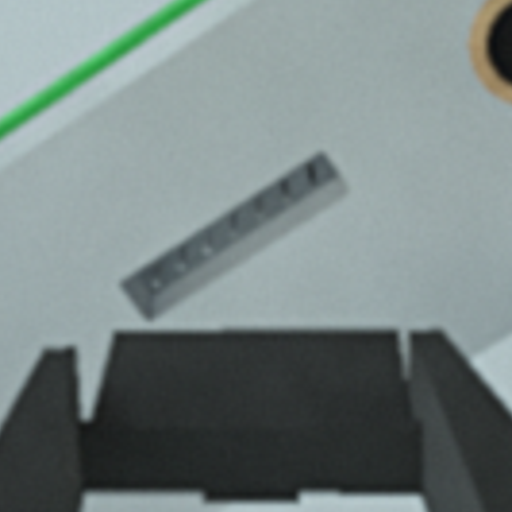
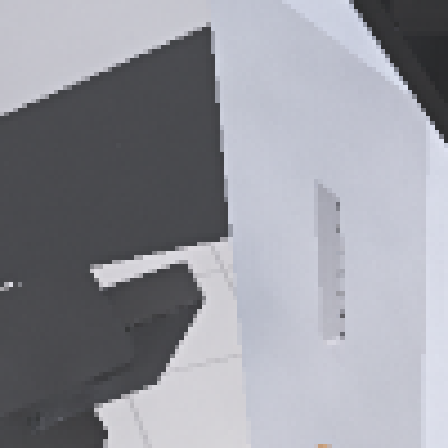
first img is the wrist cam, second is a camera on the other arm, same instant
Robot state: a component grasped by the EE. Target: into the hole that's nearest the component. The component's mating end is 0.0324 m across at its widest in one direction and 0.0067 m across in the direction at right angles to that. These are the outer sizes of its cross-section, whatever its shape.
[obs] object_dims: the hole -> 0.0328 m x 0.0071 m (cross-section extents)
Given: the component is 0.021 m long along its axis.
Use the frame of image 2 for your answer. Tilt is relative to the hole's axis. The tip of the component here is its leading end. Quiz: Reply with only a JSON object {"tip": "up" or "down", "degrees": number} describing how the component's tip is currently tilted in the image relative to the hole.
{"tip": "down", "degrees": 2.4}
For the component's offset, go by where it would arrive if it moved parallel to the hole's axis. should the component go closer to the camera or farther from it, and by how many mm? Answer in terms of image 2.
closer to the camera, 3 mm
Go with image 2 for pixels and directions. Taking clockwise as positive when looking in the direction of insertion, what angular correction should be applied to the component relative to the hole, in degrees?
-32.3°
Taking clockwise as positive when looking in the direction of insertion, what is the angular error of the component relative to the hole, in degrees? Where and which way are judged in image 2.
32.3°
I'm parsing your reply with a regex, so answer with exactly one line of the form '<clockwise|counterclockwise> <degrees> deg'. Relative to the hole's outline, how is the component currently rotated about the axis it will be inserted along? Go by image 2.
clockwise 32.3 deg
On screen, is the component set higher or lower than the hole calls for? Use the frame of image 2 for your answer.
higher
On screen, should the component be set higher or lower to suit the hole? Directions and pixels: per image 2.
lower
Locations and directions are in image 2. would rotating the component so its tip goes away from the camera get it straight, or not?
no
